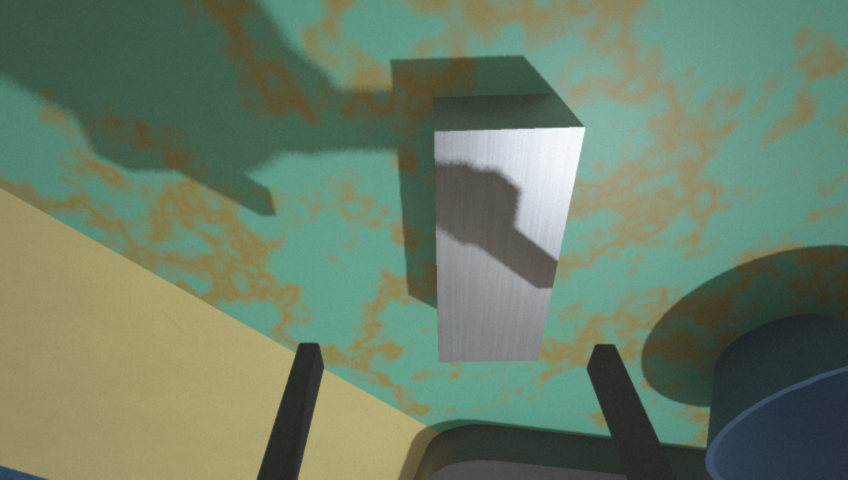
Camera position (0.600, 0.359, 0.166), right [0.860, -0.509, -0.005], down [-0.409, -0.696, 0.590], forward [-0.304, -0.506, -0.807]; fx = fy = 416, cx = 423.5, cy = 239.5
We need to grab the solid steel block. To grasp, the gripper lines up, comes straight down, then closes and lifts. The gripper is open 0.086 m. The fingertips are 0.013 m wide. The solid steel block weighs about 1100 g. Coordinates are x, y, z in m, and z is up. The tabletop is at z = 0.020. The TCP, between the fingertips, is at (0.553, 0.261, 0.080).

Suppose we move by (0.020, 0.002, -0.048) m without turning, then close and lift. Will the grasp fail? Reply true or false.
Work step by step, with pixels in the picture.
Open fingertips: (383, 238) and (600, 239)
Their height above the table: 0.012 m
Way in: clear.
The fingers overlap it by 0.019 m from their tips.
Width at the pads: 0.042 m
Once gripped, the pads press on it head-on.
Weight: about 1100 g
Center of mass: (491, 243), 0.001 m horizontally from the middle of where it's gripped
The pads can hold that.
Answer: false

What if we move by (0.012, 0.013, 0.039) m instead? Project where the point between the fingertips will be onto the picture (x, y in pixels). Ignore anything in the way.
(487, 450)

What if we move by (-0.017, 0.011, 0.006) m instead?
(390, 371)

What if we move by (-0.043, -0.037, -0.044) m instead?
(408, 353)

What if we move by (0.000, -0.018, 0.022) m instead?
(488, 448)

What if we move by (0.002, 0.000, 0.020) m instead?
(467, 410)

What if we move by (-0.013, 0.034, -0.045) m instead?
(375, 220)

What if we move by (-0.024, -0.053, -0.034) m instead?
(459, 377)

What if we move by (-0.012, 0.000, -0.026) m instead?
(424, 311)
